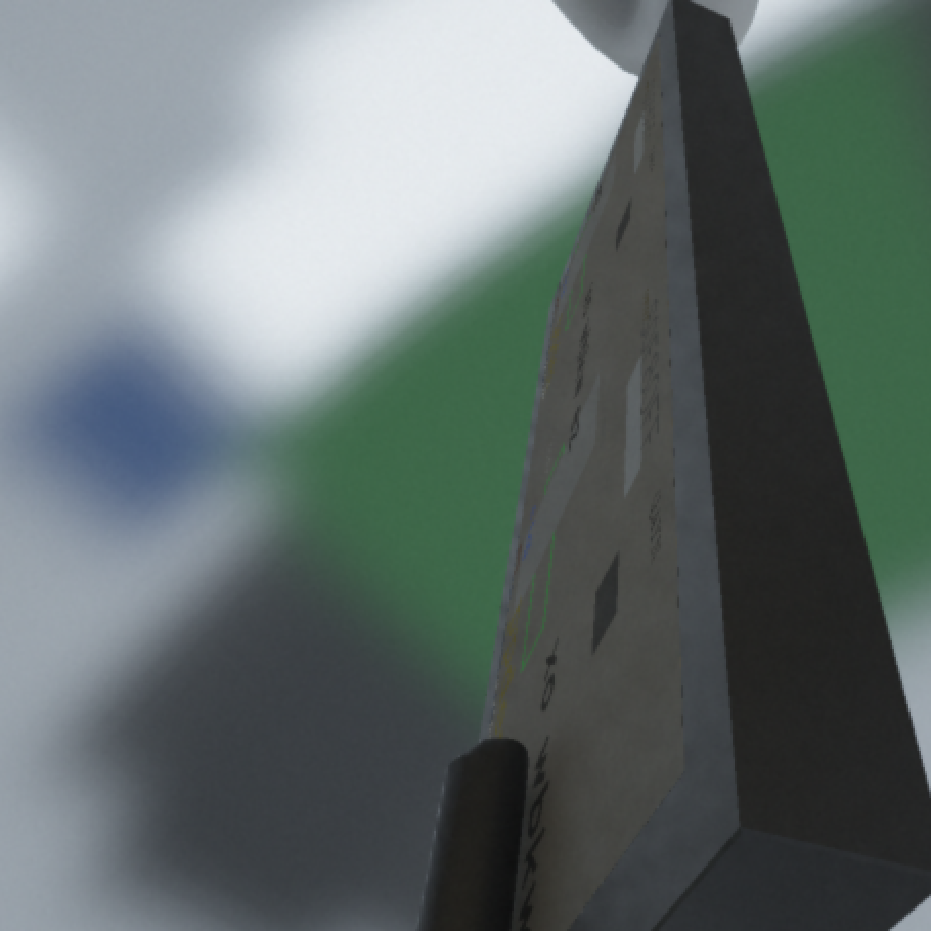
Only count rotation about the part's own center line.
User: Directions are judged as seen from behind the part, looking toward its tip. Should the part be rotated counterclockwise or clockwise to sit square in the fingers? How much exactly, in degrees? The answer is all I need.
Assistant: counterclockwise, 22°
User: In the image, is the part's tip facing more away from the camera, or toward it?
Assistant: away
